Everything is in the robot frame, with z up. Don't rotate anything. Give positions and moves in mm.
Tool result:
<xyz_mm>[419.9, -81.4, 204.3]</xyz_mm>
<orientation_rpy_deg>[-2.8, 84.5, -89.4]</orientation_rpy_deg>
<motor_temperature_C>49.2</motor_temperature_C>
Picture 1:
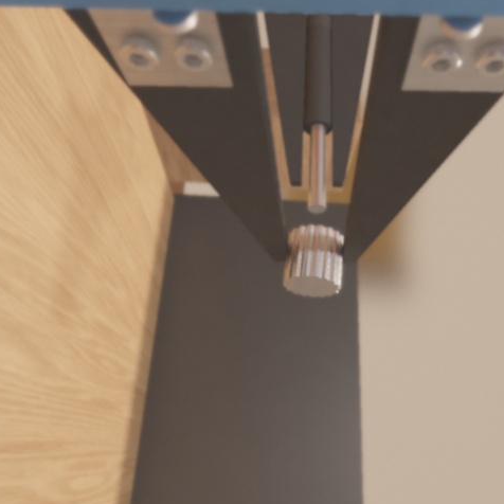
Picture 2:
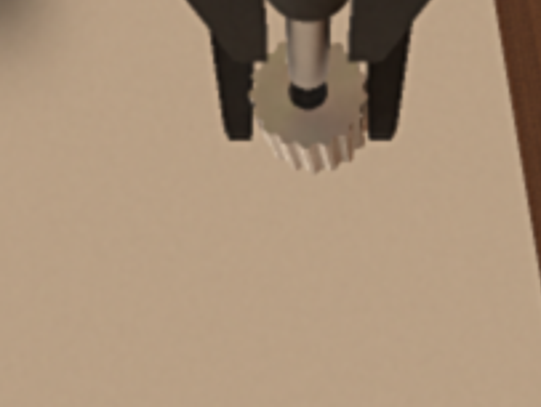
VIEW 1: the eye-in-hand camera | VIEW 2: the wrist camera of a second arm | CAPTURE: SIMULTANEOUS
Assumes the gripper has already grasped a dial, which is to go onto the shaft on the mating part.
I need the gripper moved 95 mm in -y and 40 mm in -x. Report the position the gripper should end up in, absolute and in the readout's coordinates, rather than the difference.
[379.9, -176.4, 204.3]
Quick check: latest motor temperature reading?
49.2 C
